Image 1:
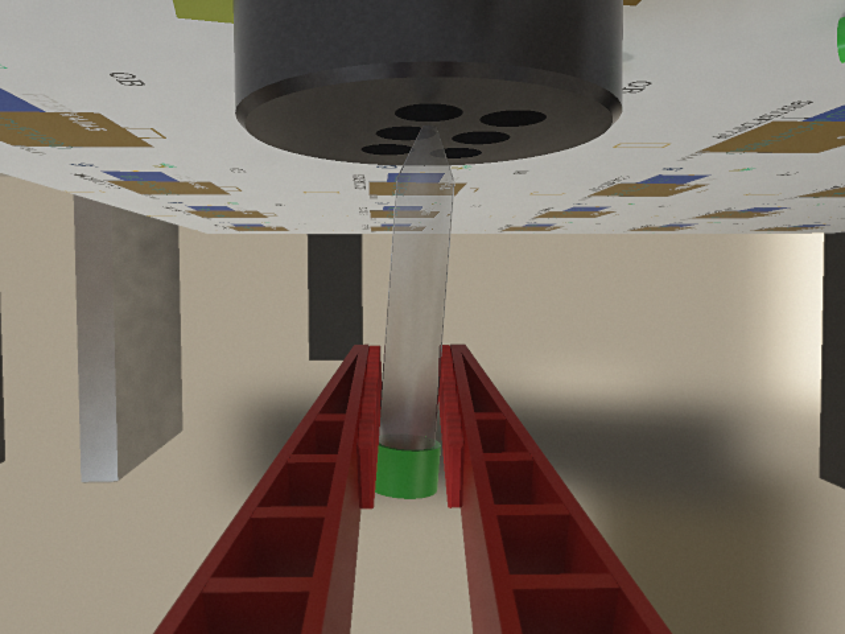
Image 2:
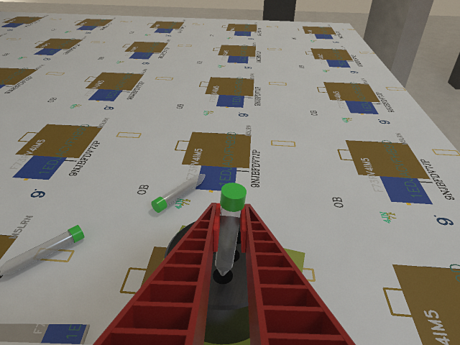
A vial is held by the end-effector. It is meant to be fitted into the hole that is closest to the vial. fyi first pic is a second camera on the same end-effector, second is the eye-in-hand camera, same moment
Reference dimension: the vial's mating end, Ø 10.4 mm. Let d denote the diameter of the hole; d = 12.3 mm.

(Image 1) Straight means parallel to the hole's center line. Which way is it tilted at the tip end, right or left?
right
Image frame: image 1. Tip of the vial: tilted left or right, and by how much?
Right by 5°
